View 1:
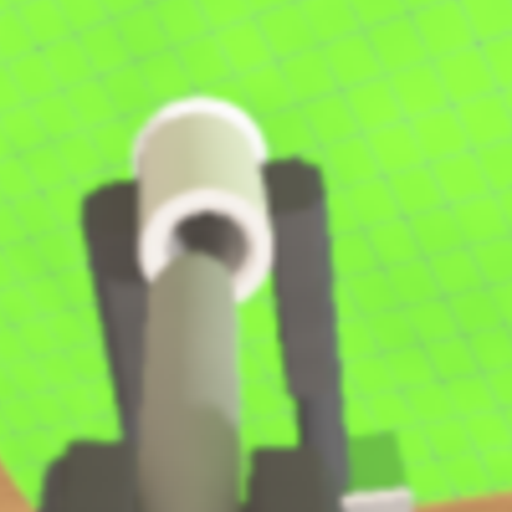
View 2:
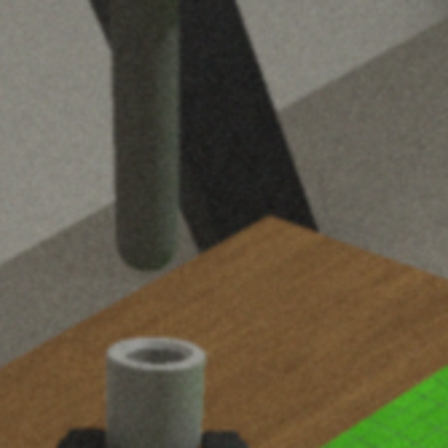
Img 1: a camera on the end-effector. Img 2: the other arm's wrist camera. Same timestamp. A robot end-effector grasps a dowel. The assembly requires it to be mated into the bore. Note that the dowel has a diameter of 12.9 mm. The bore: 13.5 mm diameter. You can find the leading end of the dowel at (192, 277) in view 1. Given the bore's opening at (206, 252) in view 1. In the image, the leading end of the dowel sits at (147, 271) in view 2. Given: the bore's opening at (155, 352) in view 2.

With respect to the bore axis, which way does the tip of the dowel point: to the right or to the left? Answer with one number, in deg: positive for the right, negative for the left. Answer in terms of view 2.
+2.0
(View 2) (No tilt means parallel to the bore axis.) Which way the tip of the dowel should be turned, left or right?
It should be turned to the left.
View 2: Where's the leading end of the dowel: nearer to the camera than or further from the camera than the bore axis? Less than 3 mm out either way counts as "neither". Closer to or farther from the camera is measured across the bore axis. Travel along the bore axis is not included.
Further
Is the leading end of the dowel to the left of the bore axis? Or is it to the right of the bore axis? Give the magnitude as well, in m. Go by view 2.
Left, 0.002 m
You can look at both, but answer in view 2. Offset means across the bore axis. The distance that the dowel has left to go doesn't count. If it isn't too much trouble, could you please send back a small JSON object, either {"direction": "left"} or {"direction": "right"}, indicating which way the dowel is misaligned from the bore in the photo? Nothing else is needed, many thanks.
{"direction": "left"}
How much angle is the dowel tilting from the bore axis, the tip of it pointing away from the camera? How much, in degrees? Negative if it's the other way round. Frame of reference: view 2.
+1.1
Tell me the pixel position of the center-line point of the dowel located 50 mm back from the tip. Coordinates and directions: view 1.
(190, 458)
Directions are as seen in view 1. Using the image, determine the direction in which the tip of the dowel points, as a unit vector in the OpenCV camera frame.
[0.01, -0.52, 0.85]
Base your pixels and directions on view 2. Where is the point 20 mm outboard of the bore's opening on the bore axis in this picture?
(158, 259)
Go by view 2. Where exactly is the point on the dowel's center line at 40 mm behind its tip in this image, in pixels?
(144, 66)
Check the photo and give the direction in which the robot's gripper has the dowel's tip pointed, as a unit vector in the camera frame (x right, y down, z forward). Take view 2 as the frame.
[0.02, 0.91, 0.41]
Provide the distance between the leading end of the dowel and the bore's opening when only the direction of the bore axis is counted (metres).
0.017 m
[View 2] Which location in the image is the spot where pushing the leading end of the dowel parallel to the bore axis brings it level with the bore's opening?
(145, 346)
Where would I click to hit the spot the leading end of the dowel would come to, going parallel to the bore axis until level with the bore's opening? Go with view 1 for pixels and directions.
(189, 232)
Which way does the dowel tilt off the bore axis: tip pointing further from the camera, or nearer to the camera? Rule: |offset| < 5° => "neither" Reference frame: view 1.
neither
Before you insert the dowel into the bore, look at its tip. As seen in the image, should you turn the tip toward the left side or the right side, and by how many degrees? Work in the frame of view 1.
The left side, 2.0 degrees
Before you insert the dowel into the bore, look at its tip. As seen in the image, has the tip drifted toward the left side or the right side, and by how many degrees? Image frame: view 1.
The right side, 2.0 degrees
